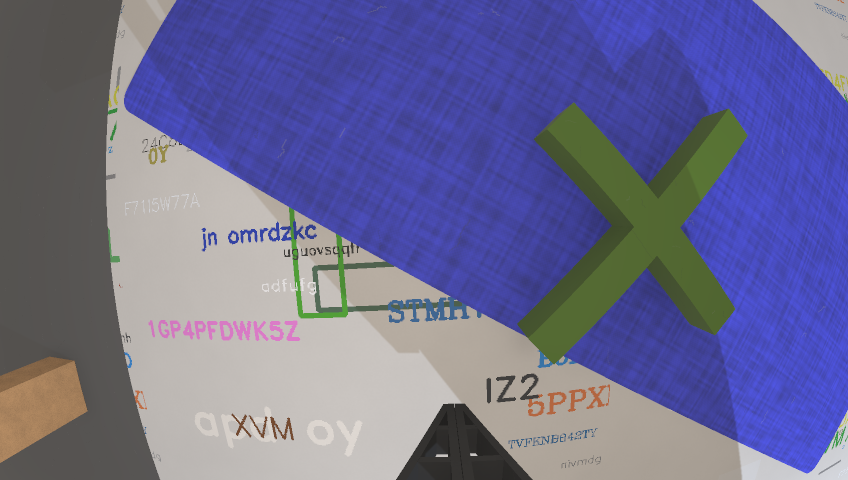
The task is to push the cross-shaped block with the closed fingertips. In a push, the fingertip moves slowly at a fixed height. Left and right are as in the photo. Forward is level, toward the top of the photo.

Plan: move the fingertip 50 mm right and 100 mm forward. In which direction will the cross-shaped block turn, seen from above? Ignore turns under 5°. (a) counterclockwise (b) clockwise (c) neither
b

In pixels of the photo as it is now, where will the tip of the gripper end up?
[597, 136]

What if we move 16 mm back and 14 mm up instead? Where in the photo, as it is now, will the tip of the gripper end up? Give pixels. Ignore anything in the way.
[453, 470]

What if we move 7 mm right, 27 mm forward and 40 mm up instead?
[491, 393]

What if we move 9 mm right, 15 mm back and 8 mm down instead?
[474, 437]

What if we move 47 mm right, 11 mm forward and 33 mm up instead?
[614, 421]
